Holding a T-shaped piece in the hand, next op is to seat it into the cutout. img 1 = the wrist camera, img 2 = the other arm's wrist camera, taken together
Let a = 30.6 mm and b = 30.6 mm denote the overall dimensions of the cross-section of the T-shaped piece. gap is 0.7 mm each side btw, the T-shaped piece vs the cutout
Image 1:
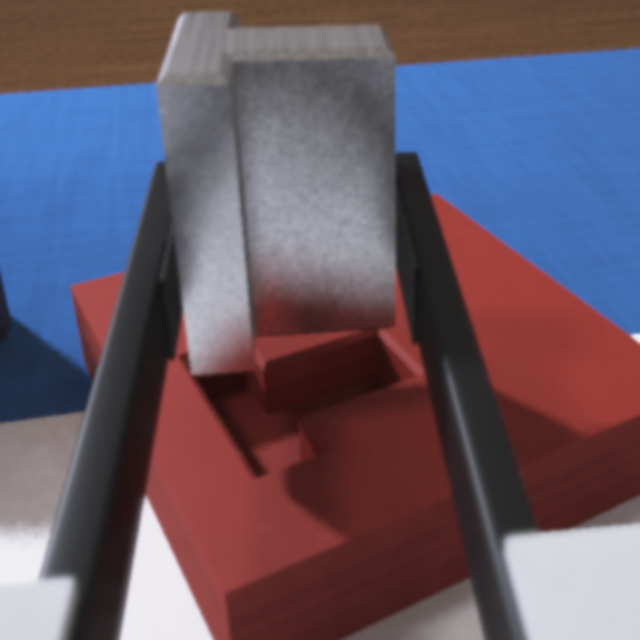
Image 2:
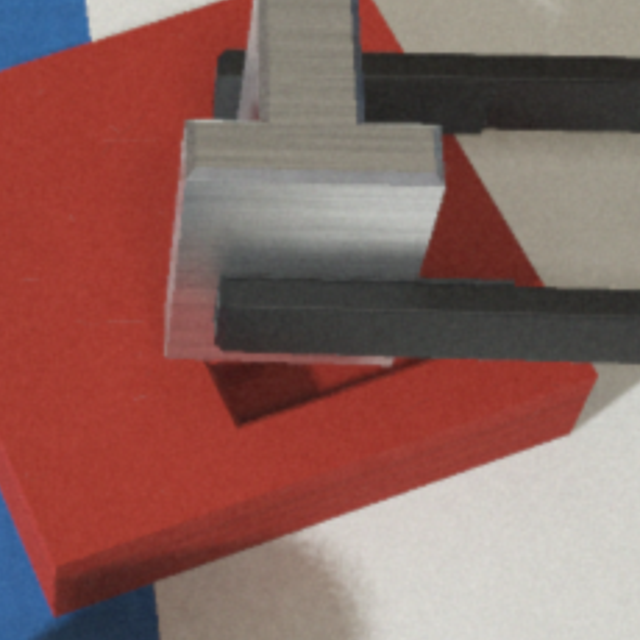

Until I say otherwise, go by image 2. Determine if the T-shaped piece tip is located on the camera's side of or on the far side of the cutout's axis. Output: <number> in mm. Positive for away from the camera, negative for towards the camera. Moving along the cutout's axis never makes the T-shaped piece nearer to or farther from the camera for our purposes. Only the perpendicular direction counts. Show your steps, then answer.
Image 2: tip at (275,271), cutout at (297,295)
Image 1: tip at (296,316), cutout at (311,378)
Let g be the gap along the axis, d the offset away from image 2's camera, and s the offset to the right in image 2
s ≈ -3.7 mm
In image 2 it looks 2.7 mm out along the axis: 0.52 g + 0.85 d + 0.01 s = 2.7
In image 1 it looks 10.0 mm out along the axis: 0.8 g - 0.11 d - 0.59 s = 10.0
Solving: g = 9.4 mm, d = -2.5 mm
So: -2.5

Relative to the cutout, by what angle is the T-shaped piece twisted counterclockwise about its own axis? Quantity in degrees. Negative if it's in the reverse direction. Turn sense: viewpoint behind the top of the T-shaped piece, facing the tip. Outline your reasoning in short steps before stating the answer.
Across its tip, its midline runs from (174,268) to (376,274)
Matched to the cutout, that would run from (182,302) to (366,240)
So it's rolled about 23° clockwise
So: -23

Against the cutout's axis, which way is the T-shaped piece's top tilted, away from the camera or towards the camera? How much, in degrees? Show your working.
If it were straight, the T-shaped piece would be seen about 32° from end-on
It's seen about 32° from end-on
Its top leans 32 - 32 = 0°
So: 0°

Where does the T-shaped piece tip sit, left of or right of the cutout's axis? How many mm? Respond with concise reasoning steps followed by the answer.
Tip at (275,271), cutout at (297,295)
Gap along the axis ≈ 9.5 mm
Pushed straight in, it lands at (268,305)
Its miss has a component of 25.8 px left
Scale that way ≈ 6.98 px/mm
Offset = 25.8 / 6.98 = 3.7 mm
So: 3.7 mm left
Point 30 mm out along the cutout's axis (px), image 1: (303,215)
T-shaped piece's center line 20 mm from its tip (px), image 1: (290,206)
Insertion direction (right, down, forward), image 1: [-0.02, 0.88, 0.47]
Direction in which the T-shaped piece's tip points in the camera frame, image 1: [-0.02, 0.88, 0.47]
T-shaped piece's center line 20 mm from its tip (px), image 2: (289,193)
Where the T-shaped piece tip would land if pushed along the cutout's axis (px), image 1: (299,364)

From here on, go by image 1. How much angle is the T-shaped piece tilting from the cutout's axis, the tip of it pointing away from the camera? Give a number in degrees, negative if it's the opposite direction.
0

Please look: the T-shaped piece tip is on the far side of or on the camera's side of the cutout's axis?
Far side

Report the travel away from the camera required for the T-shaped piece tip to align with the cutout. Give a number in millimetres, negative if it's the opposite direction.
-4.1
